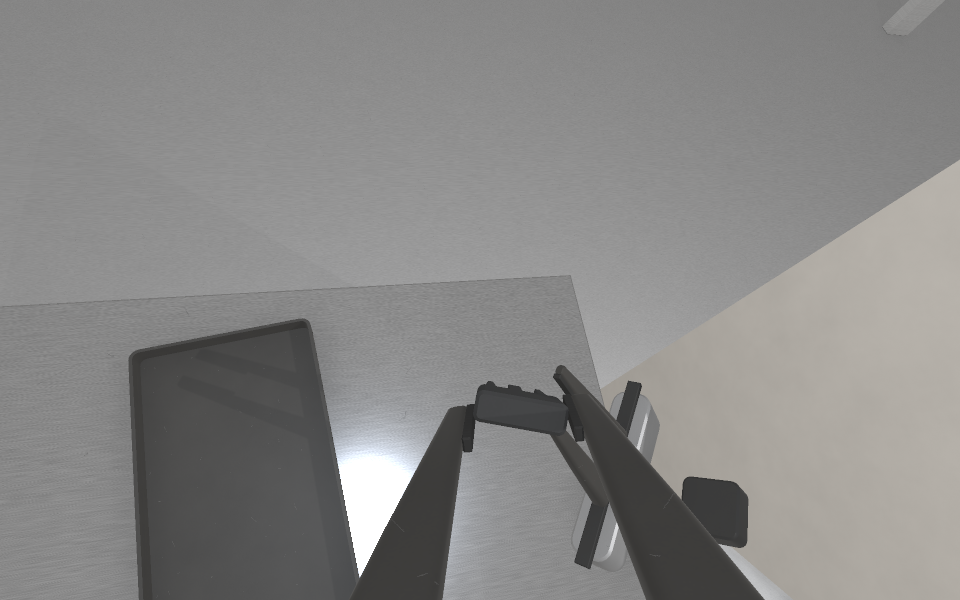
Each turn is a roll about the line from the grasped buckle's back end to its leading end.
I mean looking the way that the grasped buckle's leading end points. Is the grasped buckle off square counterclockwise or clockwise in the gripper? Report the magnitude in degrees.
Clockwise, 16 degrees
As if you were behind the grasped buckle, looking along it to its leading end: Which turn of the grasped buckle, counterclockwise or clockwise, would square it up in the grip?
Counterclockwise
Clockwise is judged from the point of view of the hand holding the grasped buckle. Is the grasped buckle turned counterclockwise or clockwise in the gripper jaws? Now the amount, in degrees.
Clockwise, 16 degrees
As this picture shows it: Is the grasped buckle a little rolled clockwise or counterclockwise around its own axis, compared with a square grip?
Clockwise
